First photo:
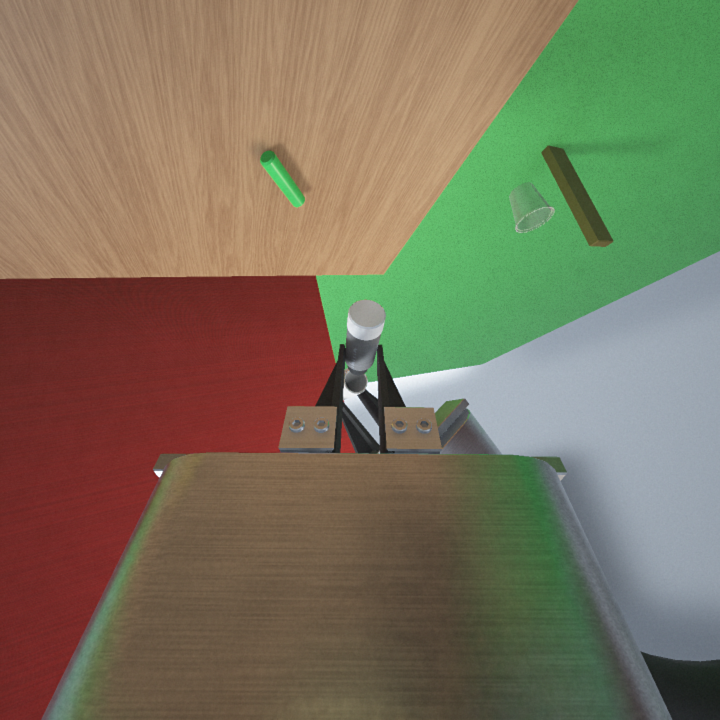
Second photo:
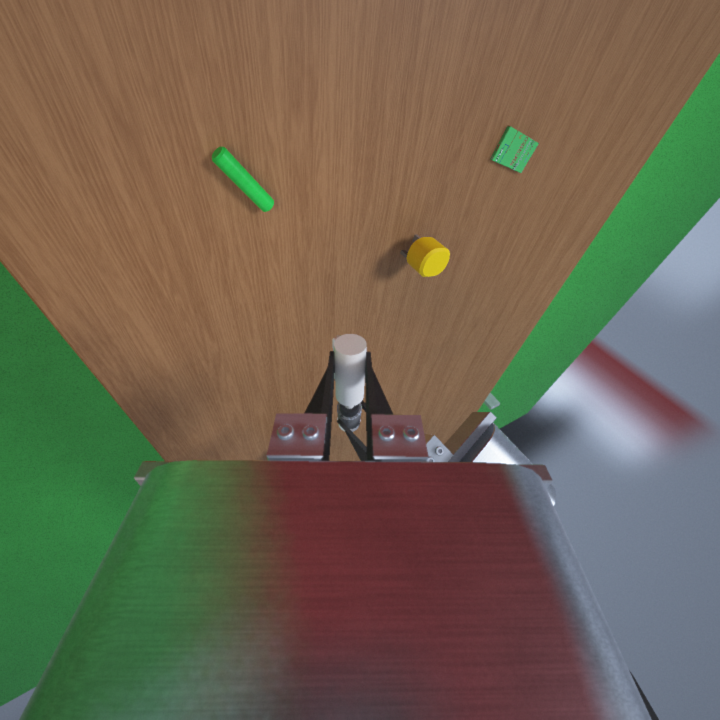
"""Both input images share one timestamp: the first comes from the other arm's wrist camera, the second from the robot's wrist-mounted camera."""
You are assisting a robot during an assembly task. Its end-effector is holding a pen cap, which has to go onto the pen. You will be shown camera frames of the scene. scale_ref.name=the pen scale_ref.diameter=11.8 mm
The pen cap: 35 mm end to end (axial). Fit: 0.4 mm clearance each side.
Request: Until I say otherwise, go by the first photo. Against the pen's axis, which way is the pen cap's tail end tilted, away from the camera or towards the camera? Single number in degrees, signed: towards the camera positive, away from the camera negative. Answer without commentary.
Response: -14

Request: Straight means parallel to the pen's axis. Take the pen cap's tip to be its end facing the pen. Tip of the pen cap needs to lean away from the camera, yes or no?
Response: Yes

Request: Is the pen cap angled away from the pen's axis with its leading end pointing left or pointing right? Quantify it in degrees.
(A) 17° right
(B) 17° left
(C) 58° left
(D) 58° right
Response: A

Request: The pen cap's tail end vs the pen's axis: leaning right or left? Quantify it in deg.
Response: 17° left

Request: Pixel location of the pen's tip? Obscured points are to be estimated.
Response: [357, 371]

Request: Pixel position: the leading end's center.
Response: [355, 381]

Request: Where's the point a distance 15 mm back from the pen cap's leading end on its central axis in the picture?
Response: [347, 385]

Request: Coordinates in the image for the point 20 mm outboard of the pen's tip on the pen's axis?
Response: [354, 387]

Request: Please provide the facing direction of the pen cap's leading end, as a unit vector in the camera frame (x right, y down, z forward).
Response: [0.35, -0.25, -0.91]

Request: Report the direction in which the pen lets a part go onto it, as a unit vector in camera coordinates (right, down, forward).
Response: [0.09, -0.53, -0.84]

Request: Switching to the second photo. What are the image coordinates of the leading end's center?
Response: [349, 395]

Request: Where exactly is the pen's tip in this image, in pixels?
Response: [349, 400]

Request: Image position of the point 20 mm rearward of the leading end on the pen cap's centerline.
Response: [350, 368]

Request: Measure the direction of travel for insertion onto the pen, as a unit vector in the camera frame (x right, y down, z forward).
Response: [-0.04, 0.42, 0.91]

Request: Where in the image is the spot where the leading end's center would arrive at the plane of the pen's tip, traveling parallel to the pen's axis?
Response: [349, 401]

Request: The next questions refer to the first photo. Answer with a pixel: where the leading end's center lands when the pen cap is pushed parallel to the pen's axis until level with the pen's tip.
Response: [357, 371]

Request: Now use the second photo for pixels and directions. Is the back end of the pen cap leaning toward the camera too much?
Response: No

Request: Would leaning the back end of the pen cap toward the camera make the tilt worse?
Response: No
